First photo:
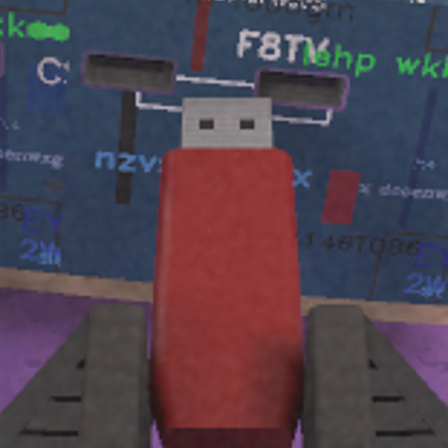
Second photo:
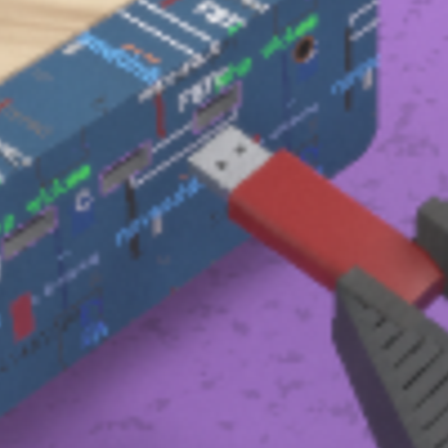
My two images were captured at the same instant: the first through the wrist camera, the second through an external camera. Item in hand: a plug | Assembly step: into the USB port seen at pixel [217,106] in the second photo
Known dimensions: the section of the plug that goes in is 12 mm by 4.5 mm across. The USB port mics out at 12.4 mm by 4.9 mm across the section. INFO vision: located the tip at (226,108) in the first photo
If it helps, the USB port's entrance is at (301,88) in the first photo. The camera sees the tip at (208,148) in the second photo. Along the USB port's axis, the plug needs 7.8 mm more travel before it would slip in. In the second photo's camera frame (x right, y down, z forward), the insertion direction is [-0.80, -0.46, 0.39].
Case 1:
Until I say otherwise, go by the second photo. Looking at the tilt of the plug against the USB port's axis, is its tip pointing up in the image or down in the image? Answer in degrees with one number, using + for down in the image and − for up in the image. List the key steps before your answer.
Tip at (208,148)
50 mm back along its center line: (407,292)
If it were straight, that would be at (405,265)
The difference has a component of 23.2 px down in the image
At about 5.37 px/mm, that's 23.2 / 5.37 = 4.3 mm
Its back end leans asin(4.3 / 50) = 5° that way, so its tip points up in the image
Answer: -5
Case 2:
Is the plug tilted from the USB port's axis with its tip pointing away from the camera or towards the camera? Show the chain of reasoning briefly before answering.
Tip at (208,148)
50 mm back along its center line: (407,292)
If it were straight, that would be at (405,265)
The difference has a component of 19.3 px away from the camera
At about 2.59 px/mm, that's 19.3 / 2.59 = 7.5 mm
Its back end leans asin(7.5 / 50) = 9° that way, so its tip points towards the camera
Answer: Towards
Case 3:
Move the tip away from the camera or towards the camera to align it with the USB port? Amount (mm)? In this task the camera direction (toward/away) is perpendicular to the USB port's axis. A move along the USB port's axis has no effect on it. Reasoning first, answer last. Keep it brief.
The second photo: tip at (208,148), USB port at (217,106)
The first photo: tip at (226,108), USB port at (301,88)
Let g be the gap along the axis, d the offset away from the second photo's camera, and s the offset downward in the second photo
s ≈ 7.9 mm
In the second photo it looks 2.5 mm out along the axis: 0.83 g + 0.56 d - 0.01 s = 2.5
In the first photo it looks -10.4 mm across the axis (right is positive): 0.47 d - 0.88 s = -10.4
Solving: g = 8.1 mm, d = -7.3 mm
Answer: Away, 7.3 mm
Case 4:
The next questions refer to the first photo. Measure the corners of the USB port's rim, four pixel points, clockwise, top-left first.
(260,70), (346,78), (341,107), (256,99)
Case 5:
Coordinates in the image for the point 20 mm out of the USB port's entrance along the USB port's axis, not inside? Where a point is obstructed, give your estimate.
(307,167)
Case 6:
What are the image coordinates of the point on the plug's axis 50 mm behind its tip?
(226,417)
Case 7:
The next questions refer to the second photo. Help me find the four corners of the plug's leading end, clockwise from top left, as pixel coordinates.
(186,159), (229,123), (229,138), (186,173)
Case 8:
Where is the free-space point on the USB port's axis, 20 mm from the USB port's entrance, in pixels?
(293,150)
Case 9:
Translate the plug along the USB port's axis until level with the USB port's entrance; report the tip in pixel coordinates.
(178,131)
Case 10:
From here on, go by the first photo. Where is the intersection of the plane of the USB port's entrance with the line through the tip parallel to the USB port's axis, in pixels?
(227,79)
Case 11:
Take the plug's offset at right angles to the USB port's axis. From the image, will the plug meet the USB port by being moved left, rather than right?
No
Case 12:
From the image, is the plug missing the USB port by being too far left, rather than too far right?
Yes
